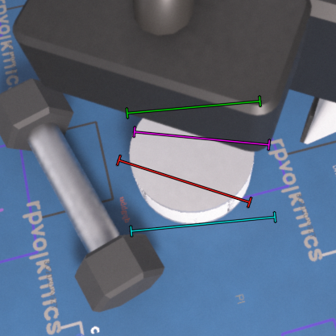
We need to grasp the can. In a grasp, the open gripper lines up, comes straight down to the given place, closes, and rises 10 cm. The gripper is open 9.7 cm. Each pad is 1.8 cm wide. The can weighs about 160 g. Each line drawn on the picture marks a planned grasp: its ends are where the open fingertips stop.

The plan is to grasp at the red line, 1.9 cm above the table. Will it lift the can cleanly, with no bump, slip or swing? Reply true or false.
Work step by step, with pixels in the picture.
Open fingertips: (118, 160) and (249, 202)
Way in: clear.
The fingers overlap it by 1.6 cm from their tips.
Width at the pads: 8.2 cm
Once gripped, the pads press on it about 15° from head-on.
Weight: about 160 g
Center of mass: (192, 160), 1.7 cm horizontally from the middle of where it's gripped
The pads can hold that.
Answer: true
